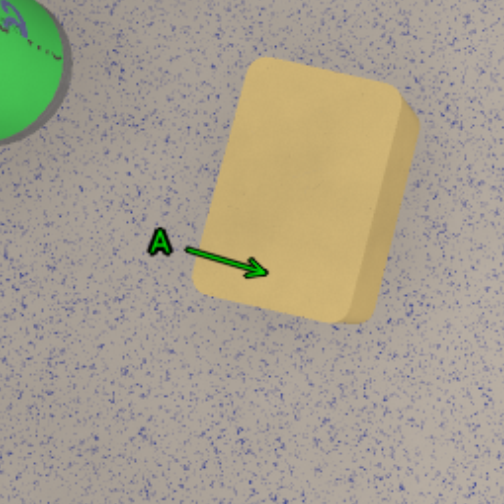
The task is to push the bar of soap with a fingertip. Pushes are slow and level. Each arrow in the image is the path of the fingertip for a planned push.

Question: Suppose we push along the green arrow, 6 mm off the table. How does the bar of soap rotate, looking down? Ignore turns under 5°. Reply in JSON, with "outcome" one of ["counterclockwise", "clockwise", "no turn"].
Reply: {"outcome": "counterclockwise"}
